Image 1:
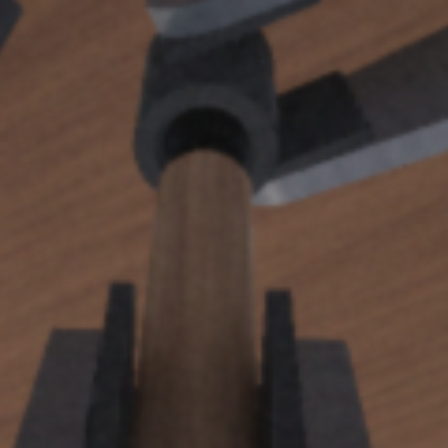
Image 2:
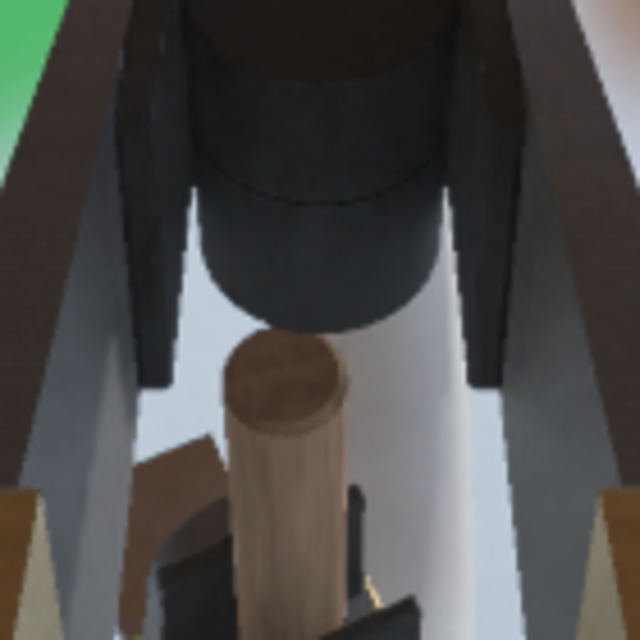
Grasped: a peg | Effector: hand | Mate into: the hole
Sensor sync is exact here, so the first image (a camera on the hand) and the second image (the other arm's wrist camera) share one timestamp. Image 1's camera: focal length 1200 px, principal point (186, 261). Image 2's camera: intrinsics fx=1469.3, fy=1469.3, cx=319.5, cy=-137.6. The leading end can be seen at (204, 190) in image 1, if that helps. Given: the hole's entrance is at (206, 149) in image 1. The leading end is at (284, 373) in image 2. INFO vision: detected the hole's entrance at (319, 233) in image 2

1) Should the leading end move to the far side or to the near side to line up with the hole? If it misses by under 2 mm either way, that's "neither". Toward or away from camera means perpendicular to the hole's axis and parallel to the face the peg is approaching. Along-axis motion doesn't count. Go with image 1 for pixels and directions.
far side

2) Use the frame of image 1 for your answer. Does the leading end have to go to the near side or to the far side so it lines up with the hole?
far side
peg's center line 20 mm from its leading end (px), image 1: (200, 298)
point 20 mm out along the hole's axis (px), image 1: (202, 239)
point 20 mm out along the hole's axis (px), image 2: (319, 396)
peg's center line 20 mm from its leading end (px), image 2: (288, 510)
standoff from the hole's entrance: 15.0 mm
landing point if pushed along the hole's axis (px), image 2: (281, 247)
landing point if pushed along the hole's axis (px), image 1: (207, 126)
